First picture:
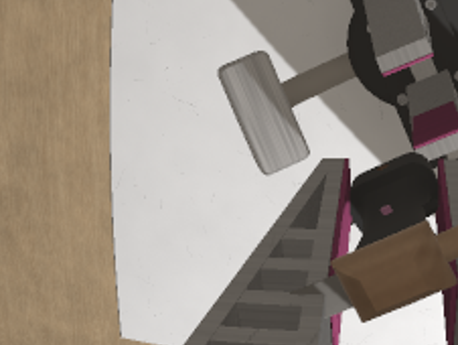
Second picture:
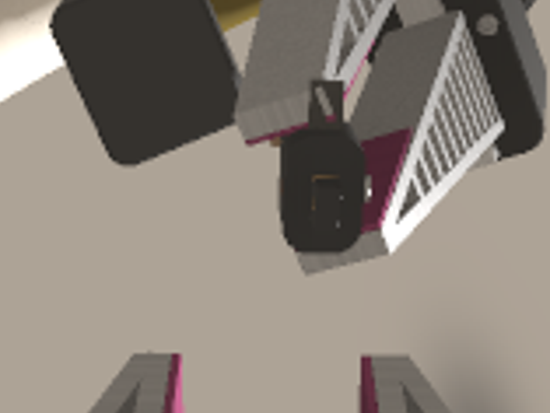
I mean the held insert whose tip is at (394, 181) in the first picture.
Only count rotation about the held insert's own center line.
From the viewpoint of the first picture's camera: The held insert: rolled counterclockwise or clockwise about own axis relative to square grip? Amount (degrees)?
Counterclockwise, 25.1 degrees
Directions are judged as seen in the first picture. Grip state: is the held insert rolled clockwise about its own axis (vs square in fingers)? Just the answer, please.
No
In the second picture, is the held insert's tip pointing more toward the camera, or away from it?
Toward
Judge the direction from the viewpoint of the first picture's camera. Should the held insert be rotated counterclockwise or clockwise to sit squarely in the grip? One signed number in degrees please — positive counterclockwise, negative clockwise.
-25.1
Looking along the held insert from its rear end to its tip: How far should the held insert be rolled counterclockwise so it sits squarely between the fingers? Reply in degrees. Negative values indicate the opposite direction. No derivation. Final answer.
-25.1
